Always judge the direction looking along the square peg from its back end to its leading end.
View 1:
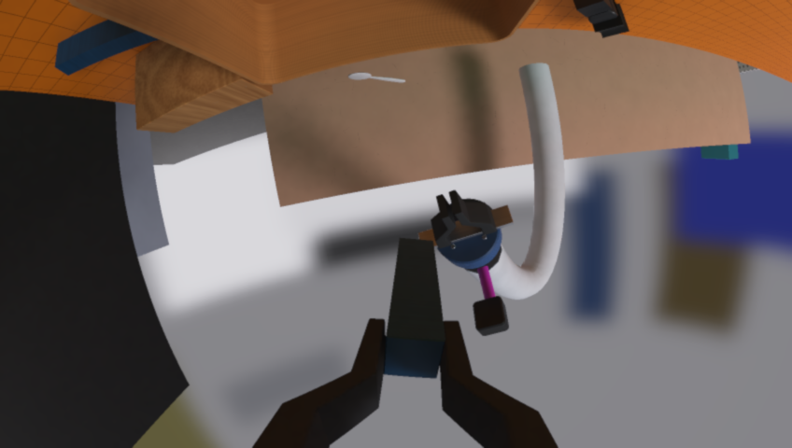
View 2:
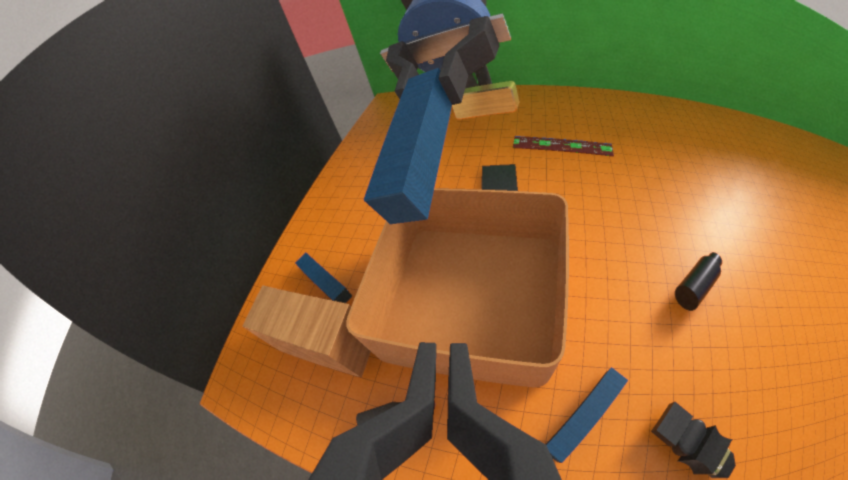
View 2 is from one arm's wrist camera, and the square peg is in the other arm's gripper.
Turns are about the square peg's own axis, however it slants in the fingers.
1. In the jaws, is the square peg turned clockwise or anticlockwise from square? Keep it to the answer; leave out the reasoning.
Clockwise
